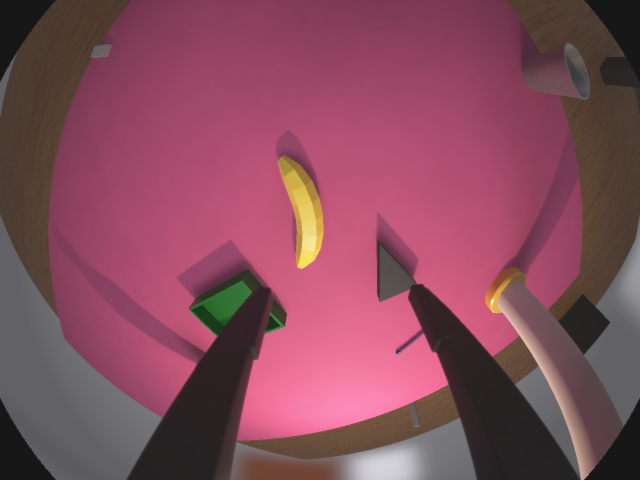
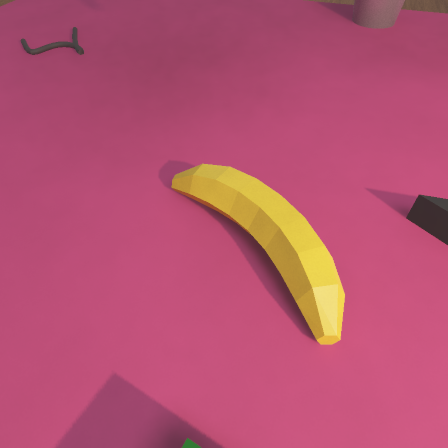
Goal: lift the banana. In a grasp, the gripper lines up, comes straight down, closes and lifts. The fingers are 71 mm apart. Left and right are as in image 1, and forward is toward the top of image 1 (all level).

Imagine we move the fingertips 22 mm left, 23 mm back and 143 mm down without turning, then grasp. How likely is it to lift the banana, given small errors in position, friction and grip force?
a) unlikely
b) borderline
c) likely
c

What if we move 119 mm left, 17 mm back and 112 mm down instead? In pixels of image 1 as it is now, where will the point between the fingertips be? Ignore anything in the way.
(218, 235)

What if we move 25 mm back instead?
(340, 328)
